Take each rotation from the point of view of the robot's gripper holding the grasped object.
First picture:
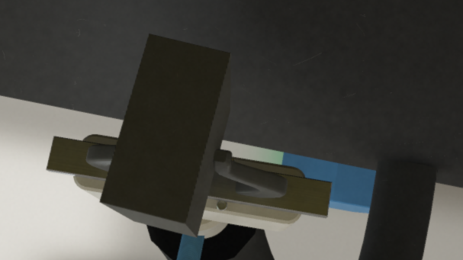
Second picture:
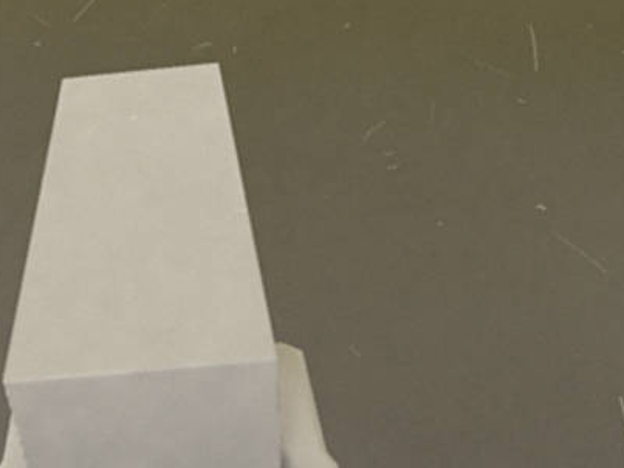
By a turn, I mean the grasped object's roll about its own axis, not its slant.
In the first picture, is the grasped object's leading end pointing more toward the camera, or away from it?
toward
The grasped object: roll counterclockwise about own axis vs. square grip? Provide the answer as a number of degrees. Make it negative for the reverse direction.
5
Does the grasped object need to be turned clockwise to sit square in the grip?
yes
